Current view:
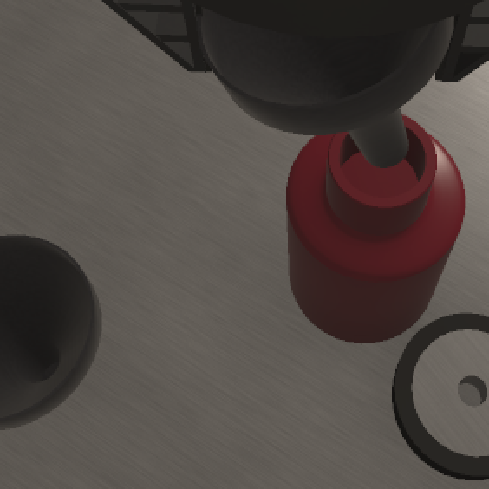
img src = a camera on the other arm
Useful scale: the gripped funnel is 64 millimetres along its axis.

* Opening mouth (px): (382, 157)
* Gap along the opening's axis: 10 mm
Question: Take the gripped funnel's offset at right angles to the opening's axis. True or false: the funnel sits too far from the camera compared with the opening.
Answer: False
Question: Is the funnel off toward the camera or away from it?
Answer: toward
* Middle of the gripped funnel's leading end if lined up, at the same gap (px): (385, 139)
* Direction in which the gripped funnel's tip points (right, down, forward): [0.24, 0.51, 0.82]
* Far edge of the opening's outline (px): (389, 119)
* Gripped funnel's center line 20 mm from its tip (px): (368, 108)
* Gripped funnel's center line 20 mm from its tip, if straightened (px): (392, 107)
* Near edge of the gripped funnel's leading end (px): (382, 168)
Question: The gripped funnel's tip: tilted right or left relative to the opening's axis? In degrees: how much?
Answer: 16 degrees right
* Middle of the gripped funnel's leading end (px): (385, 146)
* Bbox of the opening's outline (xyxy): [339, 119, 425, 197]
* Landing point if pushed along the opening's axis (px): (382, 164)
